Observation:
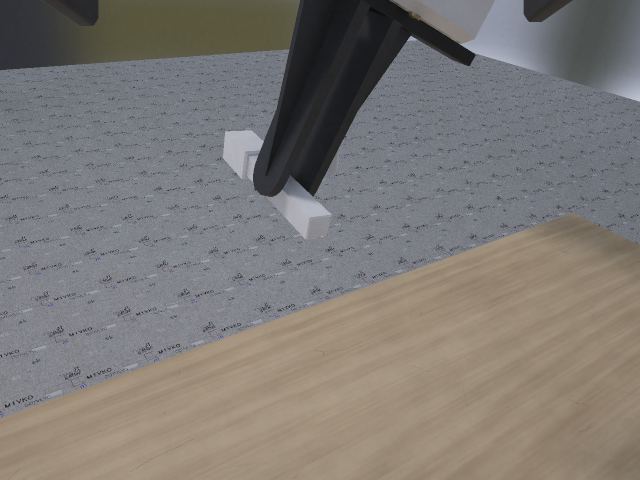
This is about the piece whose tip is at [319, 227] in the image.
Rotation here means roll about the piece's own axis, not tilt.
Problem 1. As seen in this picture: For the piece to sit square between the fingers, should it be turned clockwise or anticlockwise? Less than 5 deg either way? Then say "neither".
clockwise
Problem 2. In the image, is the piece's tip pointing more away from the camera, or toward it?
toward
